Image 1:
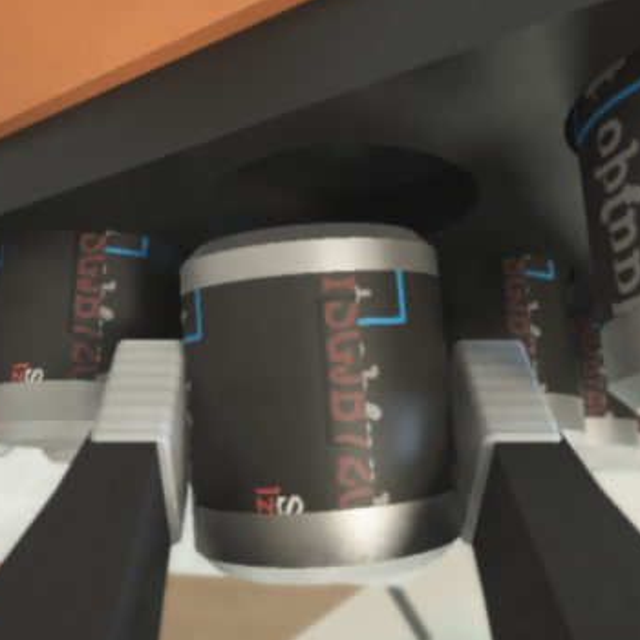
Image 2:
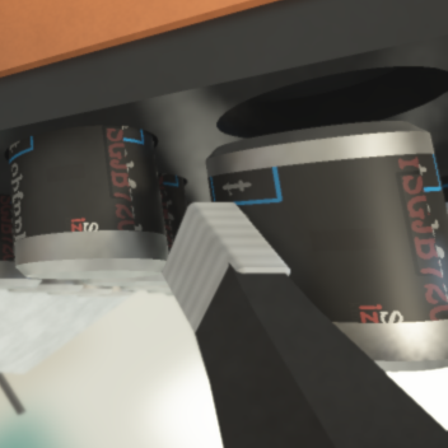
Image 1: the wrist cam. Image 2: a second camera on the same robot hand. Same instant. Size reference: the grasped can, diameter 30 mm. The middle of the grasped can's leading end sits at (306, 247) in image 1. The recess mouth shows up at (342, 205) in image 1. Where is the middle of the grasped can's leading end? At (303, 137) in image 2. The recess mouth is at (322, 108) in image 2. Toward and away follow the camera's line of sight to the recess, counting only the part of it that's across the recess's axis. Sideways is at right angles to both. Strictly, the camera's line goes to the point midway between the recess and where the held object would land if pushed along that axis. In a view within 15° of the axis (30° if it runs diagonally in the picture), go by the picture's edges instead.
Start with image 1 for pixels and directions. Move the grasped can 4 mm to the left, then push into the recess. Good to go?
No. That move goes the wrong way. Swing the grasped can's tail end 4° to the left and 9° nearer to the camera, pivoting on its leading end. Move the grasped can 4 mm to the right. Then guide it straight in.
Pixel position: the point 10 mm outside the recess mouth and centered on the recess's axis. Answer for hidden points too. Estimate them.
(344, 284)
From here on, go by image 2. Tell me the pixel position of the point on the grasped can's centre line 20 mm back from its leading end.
(324, 256)
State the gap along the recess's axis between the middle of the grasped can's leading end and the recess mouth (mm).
5
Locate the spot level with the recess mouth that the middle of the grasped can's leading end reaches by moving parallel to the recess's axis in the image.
(296, 108)
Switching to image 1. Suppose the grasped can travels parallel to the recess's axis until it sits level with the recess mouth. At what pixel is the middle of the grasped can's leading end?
(305, 205)
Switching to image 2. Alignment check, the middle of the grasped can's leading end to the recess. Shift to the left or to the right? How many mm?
3 mm right
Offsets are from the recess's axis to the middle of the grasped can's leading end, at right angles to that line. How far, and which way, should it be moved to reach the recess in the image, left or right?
3 mm right
